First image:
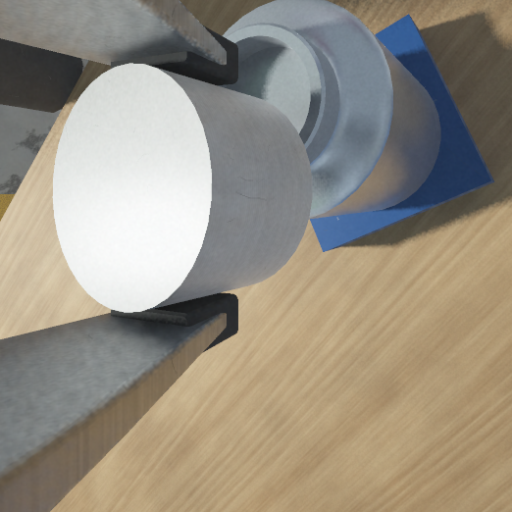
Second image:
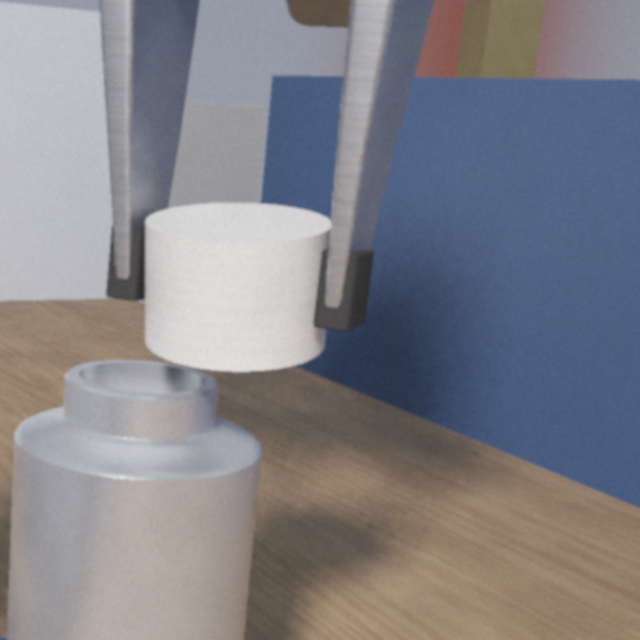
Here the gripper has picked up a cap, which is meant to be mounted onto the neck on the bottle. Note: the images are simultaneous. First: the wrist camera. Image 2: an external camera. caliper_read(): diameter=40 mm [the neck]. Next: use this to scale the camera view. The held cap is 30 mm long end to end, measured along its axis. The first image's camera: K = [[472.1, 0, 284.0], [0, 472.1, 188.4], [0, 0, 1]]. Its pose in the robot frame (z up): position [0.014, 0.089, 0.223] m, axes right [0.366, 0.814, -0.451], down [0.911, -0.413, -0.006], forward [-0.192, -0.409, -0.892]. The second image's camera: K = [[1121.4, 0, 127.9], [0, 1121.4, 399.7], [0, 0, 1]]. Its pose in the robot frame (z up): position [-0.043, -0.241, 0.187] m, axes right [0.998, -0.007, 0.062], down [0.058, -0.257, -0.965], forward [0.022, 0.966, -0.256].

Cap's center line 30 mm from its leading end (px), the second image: (237, 223)
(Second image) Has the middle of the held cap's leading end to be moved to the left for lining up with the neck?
Yes
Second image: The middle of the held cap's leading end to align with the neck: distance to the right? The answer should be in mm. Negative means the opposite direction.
-22.7
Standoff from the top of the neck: 12.4 mm
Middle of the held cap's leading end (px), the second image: (234, 341)
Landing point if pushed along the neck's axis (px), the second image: (230, 389)
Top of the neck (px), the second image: (142, 377)
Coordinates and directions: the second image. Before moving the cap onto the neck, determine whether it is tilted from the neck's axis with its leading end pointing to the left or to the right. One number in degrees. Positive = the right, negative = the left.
3.4
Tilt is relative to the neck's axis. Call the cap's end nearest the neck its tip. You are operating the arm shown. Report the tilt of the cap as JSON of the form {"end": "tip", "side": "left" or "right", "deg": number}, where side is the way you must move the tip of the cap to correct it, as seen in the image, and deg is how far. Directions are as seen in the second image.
{"end": "tip", "side": "left", "deg": 3.4}
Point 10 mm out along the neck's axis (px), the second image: (144, 339)
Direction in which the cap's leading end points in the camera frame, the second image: [0.01, 0.93, 0.36]
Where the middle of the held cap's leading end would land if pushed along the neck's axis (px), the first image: (257, 190)
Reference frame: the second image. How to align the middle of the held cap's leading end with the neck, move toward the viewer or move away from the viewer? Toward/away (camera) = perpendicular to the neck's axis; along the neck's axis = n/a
Away
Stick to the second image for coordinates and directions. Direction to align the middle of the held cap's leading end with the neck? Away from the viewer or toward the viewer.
Away
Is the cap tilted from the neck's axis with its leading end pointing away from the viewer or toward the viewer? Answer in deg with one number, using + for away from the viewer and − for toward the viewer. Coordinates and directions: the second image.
6.7
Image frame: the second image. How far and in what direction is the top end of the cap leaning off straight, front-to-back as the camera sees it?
6.7° toward the camera
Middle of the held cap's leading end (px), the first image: (231, 190)
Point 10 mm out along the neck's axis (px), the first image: (231, 92)
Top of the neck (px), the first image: (252, 99)
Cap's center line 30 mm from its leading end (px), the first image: (122, 187)
